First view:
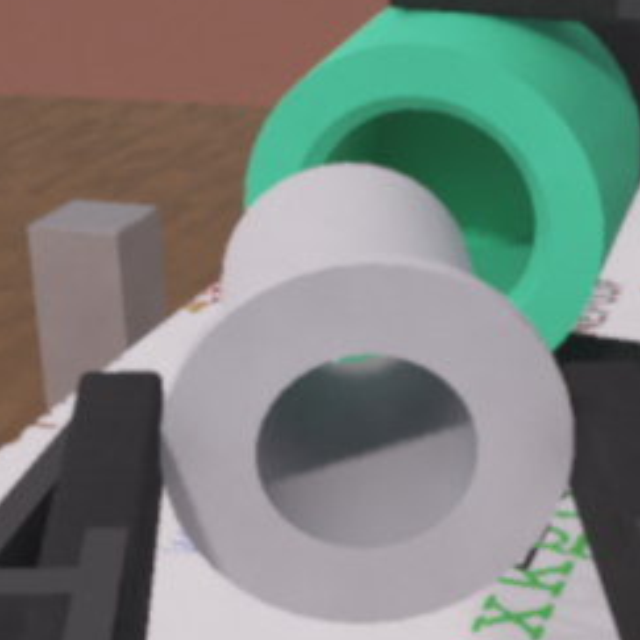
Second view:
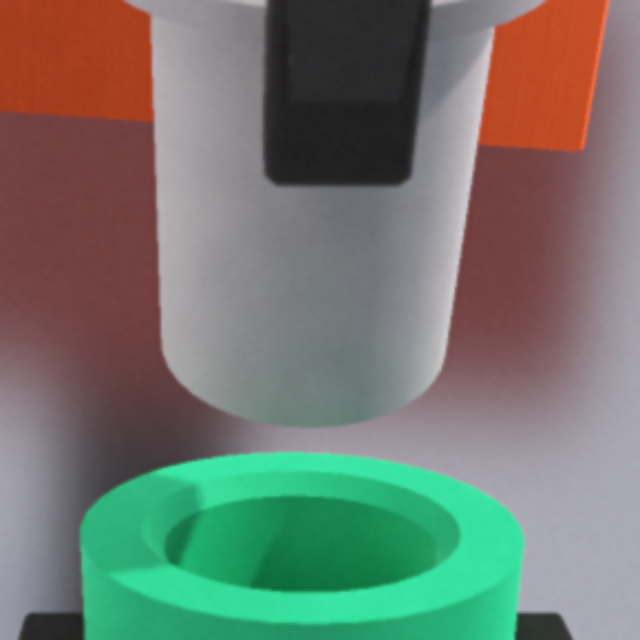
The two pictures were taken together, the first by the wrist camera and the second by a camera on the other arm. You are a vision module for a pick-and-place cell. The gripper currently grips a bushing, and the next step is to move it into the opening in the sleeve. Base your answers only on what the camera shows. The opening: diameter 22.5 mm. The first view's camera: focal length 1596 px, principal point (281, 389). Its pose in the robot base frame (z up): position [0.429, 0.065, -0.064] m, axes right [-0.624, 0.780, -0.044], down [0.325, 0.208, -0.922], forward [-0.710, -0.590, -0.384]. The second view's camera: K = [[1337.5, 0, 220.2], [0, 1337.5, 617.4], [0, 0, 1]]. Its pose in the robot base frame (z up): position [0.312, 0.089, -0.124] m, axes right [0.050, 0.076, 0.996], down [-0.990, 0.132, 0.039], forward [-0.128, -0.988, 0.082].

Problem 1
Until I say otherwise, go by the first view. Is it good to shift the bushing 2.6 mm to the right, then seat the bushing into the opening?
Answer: Not yet. Swing the bushing's rear end 20.4° to the left, pivoting on its leading end. Then make that move, and guide it straight in.
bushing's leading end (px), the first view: (346, 281)
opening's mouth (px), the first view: (417, 225)
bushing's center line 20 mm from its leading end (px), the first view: (358, 382)
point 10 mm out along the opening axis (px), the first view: (388, 264)
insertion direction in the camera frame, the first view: [0.34, -0.44, 0.83]
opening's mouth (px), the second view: (300, 525)
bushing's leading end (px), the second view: (302, 339)
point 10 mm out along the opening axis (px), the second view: (303, 407)
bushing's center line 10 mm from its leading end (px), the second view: (309, 224)
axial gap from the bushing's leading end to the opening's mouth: 14.7 mm
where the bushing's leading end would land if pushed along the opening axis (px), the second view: (298, 513)
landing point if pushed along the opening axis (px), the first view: (391, 223)
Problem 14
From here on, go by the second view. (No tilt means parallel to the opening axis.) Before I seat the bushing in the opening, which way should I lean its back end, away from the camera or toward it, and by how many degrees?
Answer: Away from the camera, by 20.4 degrees.
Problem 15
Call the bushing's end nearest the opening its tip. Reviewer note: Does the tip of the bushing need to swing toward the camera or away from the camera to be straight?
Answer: The tip needs to swing 20.4° toward the camera.
